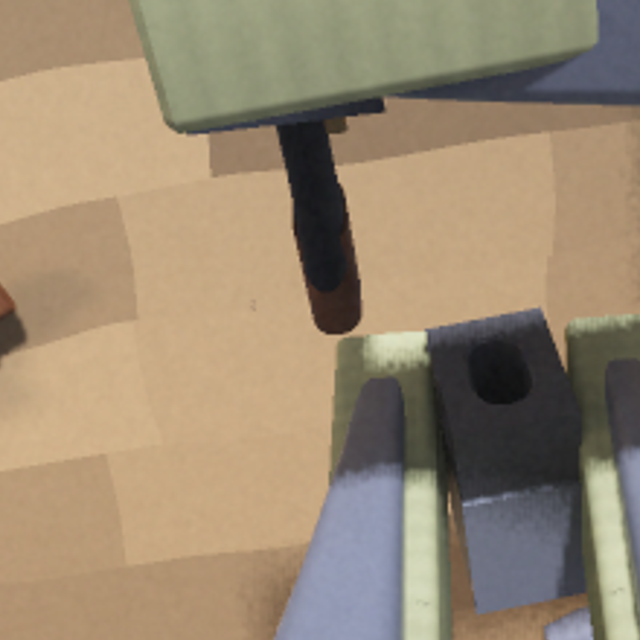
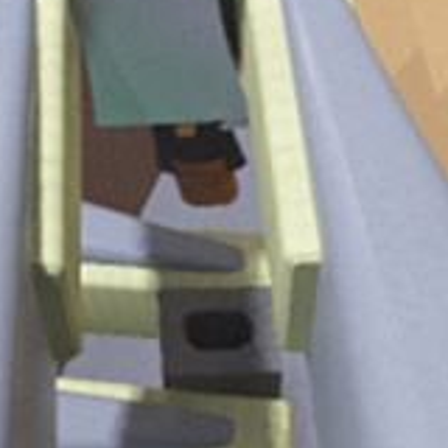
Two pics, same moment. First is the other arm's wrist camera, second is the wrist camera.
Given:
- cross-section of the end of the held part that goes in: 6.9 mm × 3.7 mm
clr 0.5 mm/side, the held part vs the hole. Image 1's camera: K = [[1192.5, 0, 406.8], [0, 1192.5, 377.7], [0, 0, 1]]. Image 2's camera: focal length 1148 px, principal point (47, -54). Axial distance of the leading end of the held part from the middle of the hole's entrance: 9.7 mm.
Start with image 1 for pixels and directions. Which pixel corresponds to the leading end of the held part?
(337, 303)
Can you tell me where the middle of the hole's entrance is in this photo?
(499, 368)
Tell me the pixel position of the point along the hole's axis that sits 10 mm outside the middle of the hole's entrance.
(490, 272)
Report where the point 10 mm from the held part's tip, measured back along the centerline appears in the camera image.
(318, 205)
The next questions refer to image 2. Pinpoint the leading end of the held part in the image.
(209, 192)
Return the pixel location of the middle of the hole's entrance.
(217, 329)
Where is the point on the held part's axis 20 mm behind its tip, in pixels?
(181, 93)
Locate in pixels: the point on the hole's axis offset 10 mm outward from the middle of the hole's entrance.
(217, 288)
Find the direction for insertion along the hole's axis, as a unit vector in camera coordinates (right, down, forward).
[0.11, 0.68, 0.72]
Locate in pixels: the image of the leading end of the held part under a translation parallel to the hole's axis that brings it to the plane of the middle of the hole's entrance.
(210, 235)
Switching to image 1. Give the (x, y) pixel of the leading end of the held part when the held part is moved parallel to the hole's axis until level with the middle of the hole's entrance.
(356, 394)
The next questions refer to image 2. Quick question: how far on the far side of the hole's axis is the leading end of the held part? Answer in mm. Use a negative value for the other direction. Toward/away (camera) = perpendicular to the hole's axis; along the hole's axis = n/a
11.9
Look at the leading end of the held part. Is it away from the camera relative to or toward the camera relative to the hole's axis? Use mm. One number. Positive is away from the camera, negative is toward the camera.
11.9
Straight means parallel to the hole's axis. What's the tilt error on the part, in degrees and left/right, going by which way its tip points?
8° right
